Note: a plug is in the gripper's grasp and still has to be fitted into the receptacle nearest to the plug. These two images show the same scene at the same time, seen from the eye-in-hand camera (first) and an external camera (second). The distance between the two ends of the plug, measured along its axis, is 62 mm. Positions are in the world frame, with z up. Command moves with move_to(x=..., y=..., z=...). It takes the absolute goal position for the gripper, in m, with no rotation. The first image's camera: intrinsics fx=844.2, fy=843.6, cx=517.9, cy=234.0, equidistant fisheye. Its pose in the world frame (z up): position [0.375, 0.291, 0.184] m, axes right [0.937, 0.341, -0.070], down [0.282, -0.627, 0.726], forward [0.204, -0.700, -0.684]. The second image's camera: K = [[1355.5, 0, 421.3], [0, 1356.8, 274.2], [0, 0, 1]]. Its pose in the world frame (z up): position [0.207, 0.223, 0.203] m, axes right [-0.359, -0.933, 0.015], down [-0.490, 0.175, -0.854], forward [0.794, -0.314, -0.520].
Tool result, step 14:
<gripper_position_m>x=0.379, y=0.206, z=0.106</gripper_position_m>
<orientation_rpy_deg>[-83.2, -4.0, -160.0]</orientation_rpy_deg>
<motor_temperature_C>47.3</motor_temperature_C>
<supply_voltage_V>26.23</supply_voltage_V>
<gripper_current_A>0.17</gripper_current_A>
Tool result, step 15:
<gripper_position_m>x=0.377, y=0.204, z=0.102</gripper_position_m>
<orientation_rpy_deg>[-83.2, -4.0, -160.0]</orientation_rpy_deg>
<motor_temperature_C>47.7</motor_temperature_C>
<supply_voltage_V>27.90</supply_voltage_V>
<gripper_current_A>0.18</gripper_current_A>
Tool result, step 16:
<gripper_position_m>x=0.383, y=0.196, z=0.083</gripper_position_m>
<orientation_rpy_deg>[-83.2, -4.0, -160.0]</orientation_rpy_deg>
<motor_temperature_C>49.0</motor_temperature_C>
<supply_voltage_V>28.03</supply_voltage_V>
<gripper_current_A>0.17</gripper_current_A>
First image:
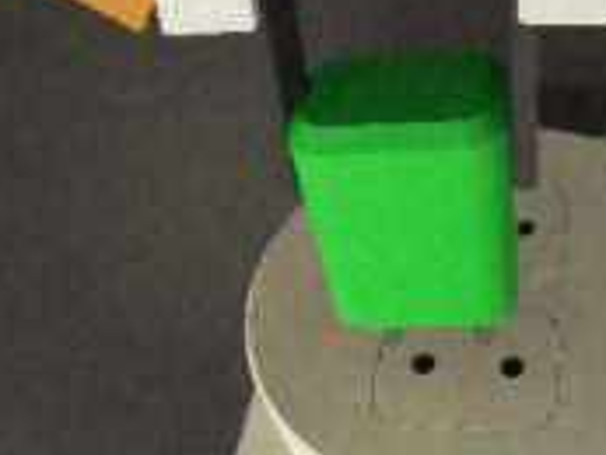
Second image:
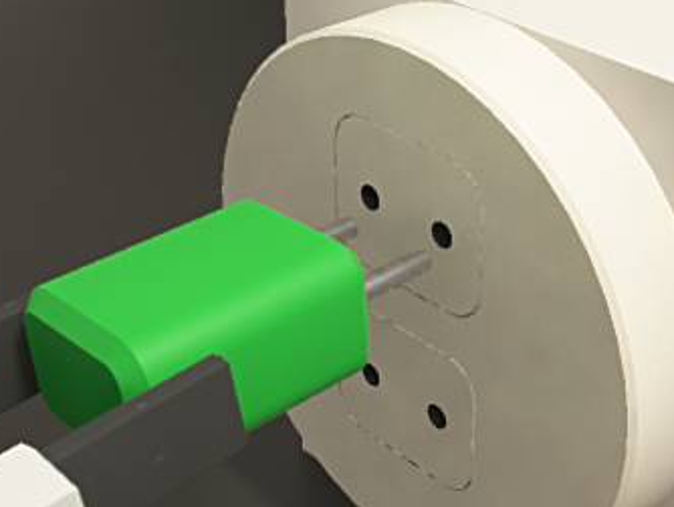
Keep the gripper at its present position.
move_to(x=0.383, y=0.196, z=0.083)
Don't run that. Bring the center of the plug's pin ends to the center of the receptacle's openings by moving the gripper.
move_to(x=0.391, y=0.190, z=0.083)
